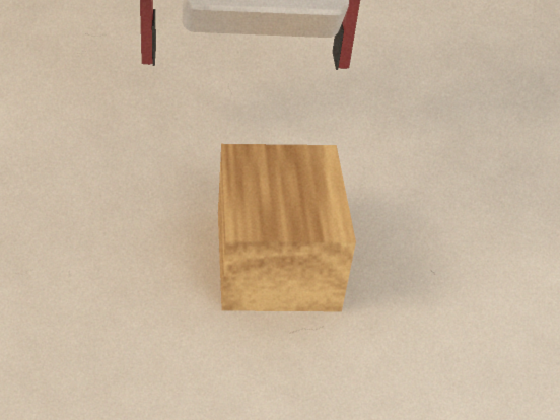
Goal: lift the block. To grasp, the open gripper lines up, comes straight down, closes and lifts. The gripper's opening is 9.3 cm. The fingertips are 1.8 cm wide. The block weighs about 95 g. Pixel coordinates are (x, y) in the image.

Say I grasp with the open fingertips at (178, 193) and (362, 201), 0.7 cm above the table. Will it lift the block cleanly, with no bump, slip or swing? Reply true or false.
true
